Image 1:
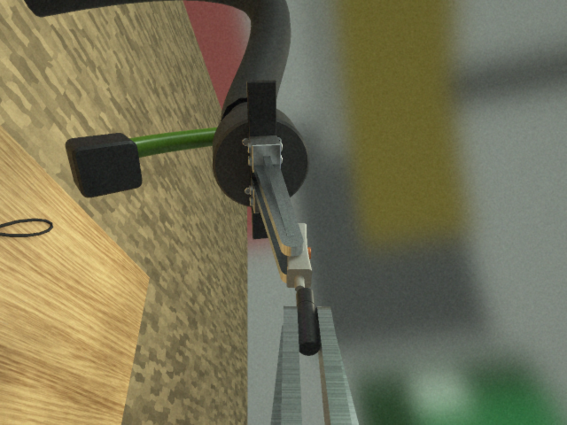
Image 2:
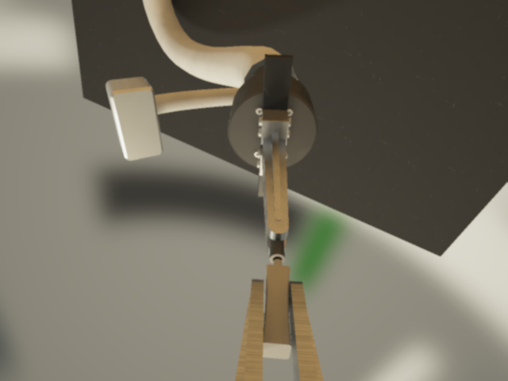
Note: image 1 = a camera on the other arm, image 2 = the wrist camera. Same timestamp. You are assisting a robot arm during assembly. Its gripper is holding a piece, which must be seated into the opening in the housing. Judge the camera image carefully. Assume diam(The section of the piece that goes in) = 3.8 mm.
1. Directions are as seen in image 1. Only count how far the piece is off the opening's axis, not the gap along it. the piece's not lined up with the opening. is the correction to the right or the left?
to the right
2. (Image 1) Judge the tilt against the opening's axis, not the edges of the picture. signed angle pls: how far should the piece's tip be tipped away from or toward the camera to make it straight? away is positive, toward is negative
-3°
